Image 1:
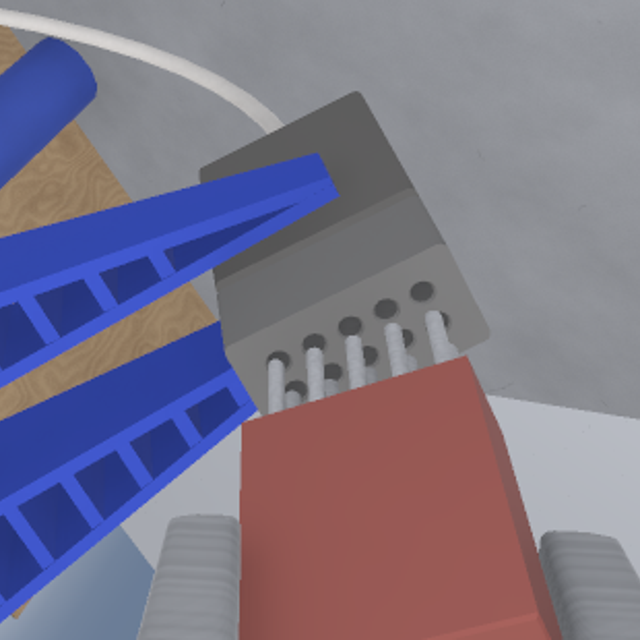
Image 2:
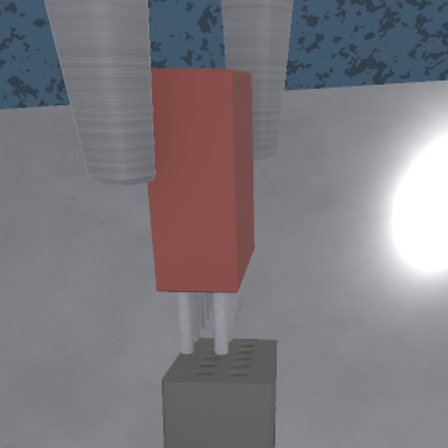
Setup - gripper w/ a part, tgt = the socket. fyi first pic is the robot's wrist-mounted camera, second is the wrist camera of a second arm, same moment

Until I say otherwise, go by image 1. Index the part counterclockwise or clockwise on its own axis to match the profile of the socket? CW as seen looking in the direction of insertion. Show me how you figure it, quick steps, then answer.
Across its tip, its midline runs from [277, 383] to [448, 331]
Matched to the socket, that would run from [278, 386] to [447, 328]
So it's rolled about 2° clockwise
Answer: Counterclockwise
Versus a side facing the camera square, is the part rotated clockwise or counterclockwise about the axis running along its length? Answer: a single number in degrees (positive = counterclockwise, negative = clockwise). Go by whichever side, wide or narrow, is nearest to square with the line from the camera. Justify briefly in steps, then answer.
Across its tip, its midline runs from [277, 383] to [448, 331]
Square to the camera, that would run from [270, 364] to [454, 351]
So it's rolled about 16° counterclockwise
Answer: +16
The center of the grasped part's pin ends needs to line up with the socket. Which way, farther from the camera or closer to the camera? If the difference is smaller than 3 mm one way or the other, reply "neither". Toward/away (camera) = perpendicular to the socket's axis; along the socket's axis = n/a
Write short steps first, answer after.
Image 1: tip at [361, 358], socket at [358, 343]
Image 2: tip at [214, 328], socket at [226, 357]
Let g be the gap along the axis, d the offset away from image 1's camera, and s the offset to the right in image 1
s ≈ -0.3 mm
In image 1 it looks 1.6 mm out along the axis: 0.66 g + 0.75 d = 1.6
In image 2 it looks 4.6 mm out along the axis: 0.97 g - 0.05 d + 0.22 s = 4.6
Solving: g = 4.7 mm, d = -2.0 mm
Answer: neither
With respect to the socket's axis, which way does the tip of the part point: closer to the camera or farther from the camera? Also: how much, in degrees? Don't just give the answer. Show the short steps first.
If it were straight, the part would be seen about 42° from end-on
It's seen about 43° from end-on
Its back end leans 43 - 42 = 1° farther from the camera, so its tip points closer to the camera
Answer: 1° closer
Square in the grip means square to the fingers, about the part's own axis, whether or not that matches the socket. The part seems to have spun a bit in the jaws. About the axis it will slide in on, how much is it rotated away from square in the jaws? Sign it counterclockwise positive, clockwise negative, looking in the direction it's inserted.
23°
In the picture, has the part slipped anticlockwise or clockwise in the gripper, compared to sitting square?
anticlockwise
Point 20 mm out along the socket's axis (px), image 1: [405, 476]
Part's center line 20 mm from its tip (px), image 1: [381, 509]
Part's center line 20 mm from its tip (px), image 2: [208, 200]
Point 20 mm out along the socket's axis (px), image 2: [226, 231]
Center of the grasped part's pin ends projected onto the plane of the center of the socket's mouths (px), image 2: [214, 357]
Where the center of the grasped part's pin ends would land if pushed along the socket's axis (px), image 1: [352, 331]
